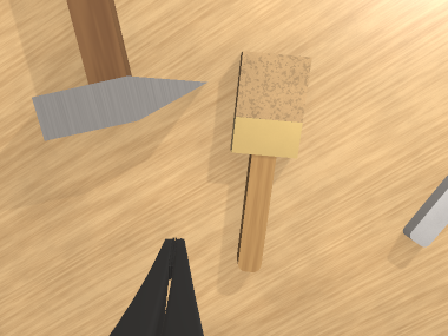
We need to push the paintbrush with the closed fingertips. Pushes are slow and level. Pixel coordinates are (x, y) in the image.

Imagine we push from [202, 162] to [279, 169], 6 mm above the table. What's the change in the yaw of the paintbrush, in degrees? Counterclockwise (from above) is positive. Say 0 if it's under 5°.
21

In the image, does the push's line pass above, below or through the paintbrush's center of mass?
Below it

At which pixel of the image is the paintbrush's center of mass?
[263, 147]

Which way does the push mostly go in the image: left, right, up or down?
right
